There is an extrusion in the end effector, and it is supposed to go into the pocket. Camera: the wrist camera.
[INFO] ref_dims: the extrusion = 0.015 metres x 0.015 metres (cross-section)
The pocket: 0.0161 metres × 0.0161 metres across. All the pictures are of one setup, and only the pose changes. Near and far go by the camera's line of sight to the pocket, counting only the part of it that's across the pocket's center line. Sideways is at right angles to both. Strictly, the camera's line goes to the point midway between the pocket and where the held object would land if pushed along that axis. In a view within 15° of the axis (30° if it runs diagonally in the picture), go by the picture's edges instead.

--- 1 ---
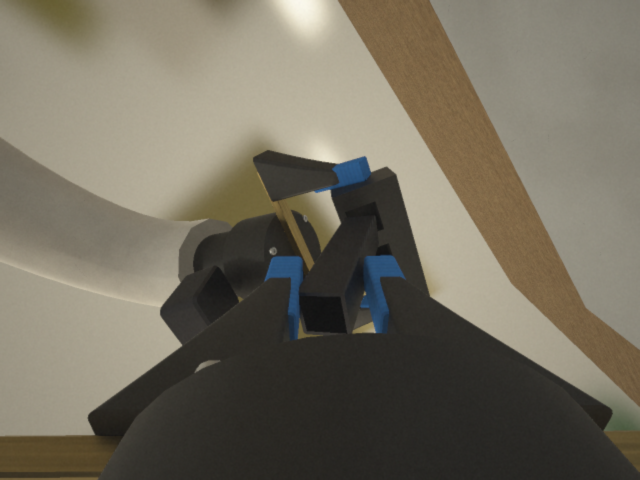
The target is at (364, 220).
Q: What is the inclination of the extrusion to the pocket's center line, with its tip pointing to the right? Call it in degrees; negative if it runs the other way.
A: 16.7
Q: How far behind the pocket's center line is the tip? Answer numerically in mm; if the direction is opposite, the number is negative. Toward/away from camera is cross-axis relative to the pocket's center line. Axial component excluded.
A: -1.5
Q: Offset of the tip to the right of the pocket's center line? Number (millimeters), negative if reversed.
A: -3.5
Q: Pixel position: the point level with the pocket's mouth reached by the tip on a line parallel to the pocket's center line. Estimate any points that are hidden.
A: (357, 220)
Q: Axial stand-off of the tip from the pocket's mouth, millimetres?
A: 14.6 mm

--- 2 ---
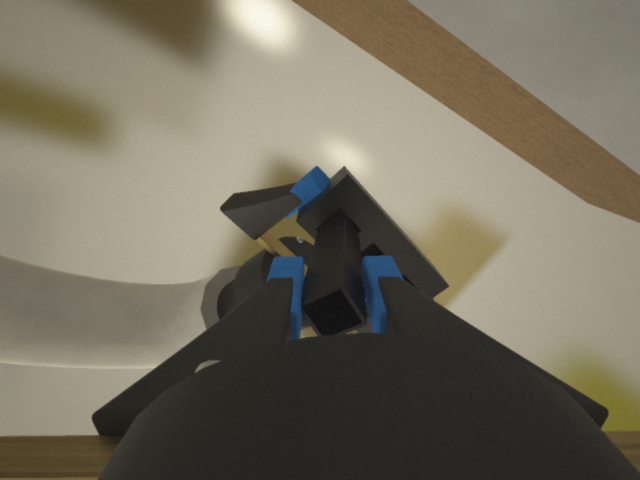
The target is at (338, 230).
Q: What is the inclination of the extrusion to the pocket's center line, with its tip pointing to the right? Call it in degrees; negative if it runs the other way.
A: 5.2
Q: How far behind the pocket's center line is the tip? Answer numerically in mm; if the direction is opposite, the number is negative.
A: 0.0
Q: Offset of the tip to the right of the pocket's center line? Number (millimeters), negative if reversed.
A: 0.0
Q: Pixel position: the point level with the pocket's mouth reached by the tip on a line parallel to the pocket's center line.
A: (338, 230)
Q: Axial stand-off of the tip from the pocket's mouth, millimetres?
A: 3.6 mm

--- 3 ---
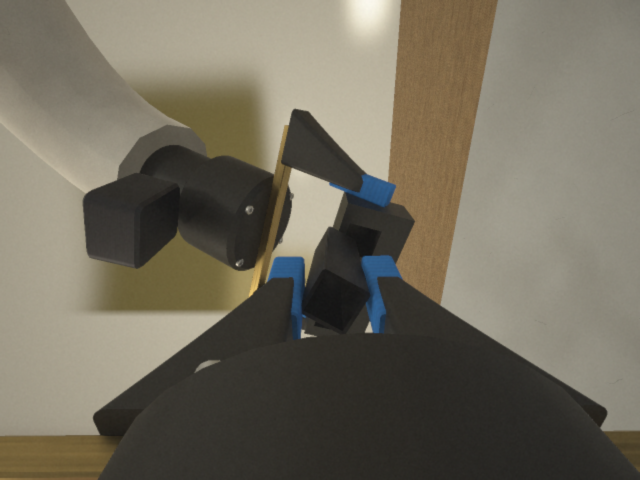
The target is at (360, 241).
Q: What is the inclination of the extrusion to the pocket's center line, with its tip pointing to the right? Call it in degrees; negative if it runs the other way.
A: 0.2
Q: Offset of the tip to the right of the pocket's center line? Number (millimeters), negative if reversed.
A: -12.4
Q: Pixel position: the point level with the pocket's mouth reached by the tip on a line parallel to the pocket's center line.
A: (334, 244)
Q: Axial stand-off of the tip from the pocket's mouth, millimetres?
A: 2.4 mm

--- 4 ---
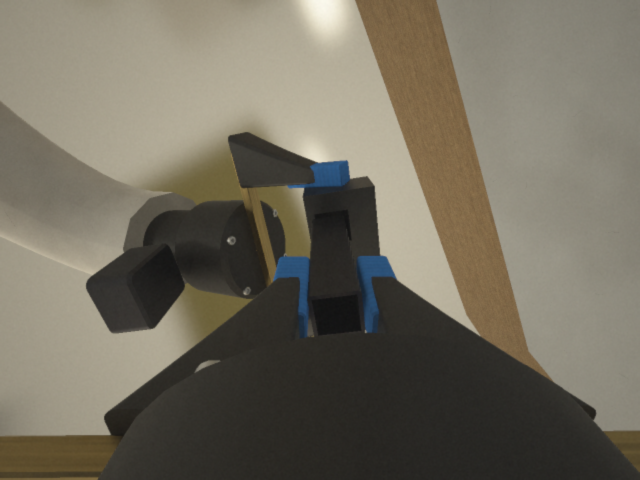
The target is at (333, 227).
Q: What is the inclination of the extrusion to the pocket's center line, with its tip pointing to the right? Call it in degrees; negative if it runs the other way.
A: 0.0
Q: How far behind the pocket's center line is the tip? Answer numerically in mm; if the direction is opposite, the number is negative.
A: 1.0
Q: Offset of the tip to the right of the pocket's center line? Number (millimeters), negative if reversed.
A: -1.9
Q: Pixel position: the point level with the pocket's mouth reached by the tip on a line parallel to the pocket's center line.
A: (329, 230)
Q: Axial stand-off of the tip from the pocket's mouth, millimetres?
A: 2.5 mm

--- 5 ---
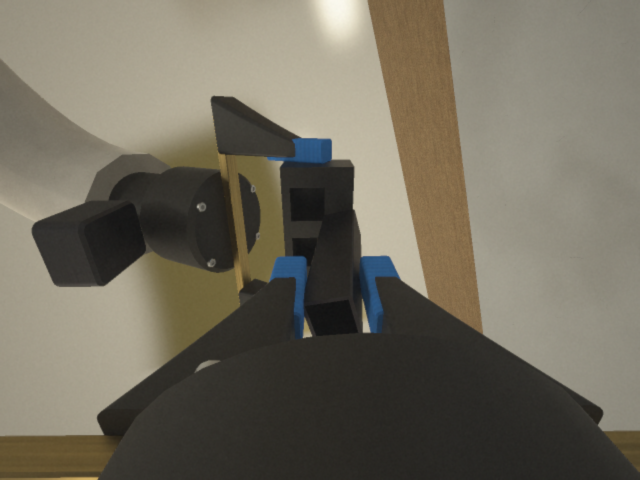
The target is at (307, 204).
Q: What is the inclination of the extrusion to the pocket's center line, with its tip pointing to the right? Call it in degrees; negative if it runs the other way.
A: 6.9
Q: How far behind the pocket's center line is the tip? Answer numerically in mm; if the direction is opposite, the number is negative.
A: 10.5
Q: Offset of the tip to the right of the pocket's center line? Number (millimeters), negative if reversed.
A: 15.7
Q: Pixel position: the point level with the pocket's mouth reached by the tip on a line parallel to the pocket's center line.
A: (341, 224)
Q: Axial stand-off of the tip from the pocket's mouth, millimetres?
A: 3.1 mm

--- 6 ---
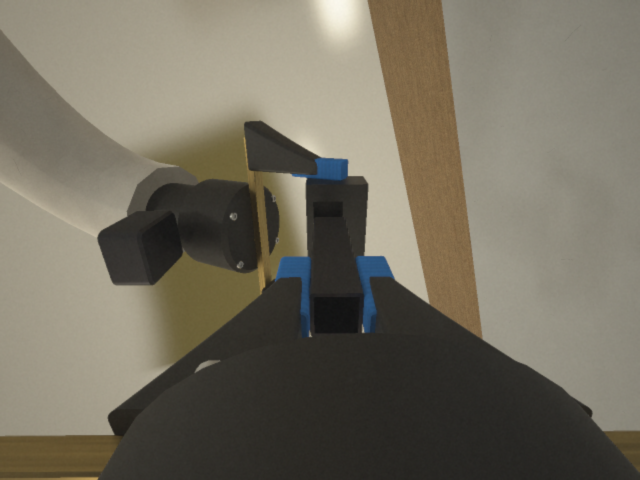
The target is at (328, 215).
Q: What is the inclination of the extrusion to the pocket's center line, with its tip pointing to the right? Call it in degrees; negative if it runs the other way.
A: 0.0
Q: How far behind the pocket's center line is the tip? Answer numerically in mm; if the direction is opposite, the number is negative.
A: 0.0
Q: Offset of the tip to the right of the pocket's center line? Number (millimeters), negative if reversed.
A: 0.0
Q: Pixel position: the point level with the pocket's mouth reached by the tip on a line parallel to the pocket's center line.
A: (328, 215)
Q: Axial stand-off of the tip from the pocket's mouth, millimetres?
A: 23.5 mm
